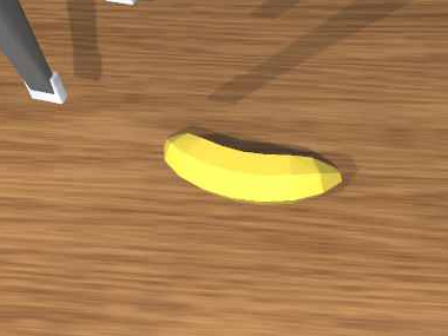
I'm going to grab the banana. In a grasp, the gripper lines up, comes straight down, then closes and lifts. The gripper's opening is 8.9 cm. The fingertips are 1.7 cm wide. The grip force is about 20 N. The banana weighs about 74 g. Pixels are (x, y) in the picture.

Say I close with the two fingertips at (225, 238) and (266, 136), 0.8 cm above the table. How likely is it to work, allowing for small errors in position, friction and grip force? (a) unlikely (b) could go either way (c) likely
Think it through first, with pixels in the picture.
Way in: clear.
The fingers overlap it by 2.3 cm from their tips.
Width at the pads: 3.5 cm
Once gripped, the pads press on it head-on.
Weight: about 74 g
Center of mass: (242, 171), 0.6 cm horizontally from the middle of where it's gripped
The pads can hold that.
Answer: c
